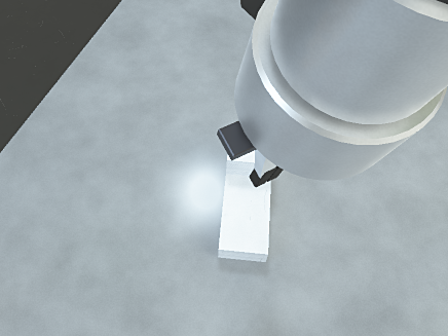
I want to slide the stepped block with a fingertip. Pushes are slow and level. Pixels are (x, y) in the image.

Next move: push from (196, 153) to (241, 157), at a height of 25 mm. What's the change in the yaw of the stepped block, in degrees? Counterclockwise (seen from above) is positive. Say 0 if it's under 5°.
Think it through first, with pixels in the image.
In the image, it goes mostly right.
The center of mass is at (247, 191). Projected to the push's height, it's at (248, 184).
The push's line passes above the center of mass.
Pushing right, above the center of mass, turns it clockwise.
Answer: -22
